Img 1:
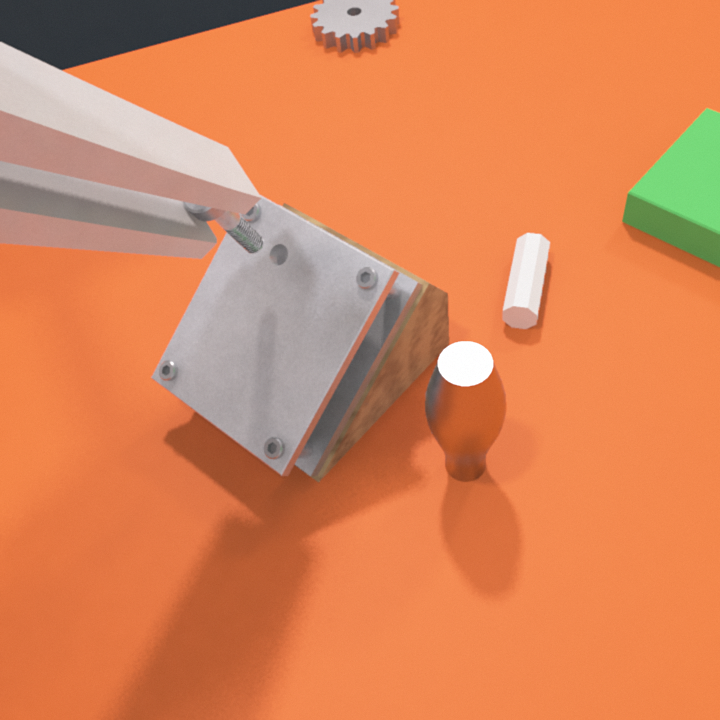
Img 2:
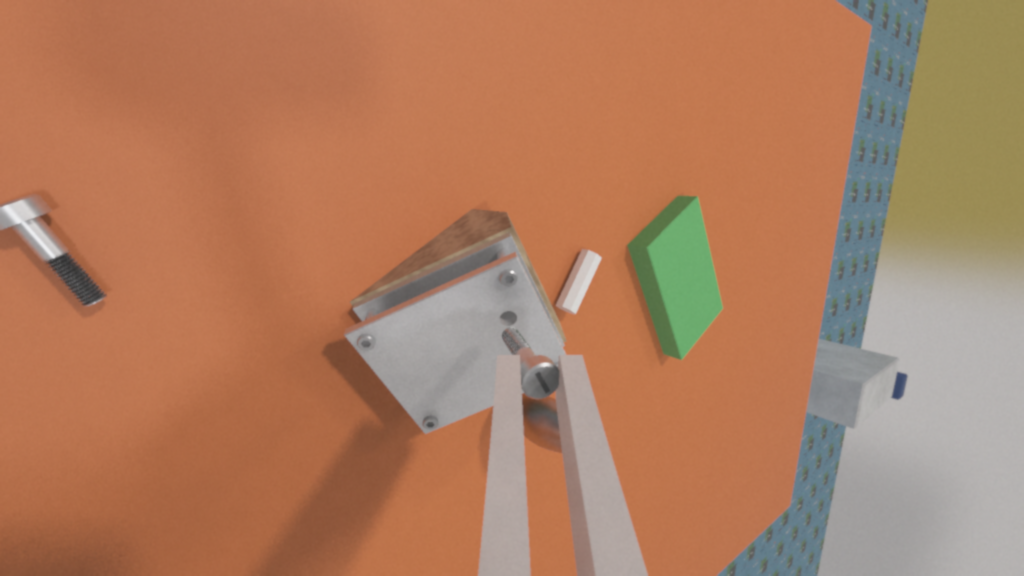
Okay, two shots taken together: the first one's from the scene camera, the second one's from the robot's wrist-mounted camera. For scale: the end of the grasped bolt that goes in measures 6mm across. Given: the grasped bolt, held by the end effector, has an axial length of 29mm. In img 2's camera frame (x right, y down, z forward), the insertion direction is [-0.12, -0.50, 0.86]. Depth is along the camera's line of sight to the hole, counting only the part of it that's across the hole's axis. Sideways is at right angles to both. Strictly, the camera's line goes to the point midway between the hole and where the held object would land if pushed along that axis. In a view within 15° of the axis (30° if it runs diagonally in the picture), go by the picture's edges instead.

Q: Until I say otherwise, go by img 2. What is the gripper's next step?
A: Tilt the grasped bolt's rear end 12° to the left and 6° away from the viewer, pivoting on its tip. Shift the grasped bolt 0.05 cm to the right and 0.11 cm away from the viewer. Then push it straight in.
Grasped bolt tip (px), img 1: [254, 244]
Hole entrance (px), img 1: [278, 254]
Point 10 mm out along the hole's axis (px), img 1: [259, 246]
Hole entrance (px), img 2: [508, 318]
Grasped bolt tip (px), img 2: [509, 334]
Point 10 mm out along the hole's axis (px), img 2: [511, 335]
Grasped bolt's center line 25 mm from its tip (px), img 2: [537, 374]
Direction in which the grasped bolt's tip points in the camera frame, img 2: [-0.31, -0.36, 0.88]
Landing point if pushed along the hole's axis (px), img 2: [506, 316]
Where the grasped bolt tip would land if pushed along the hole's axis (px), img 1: [275, 253]
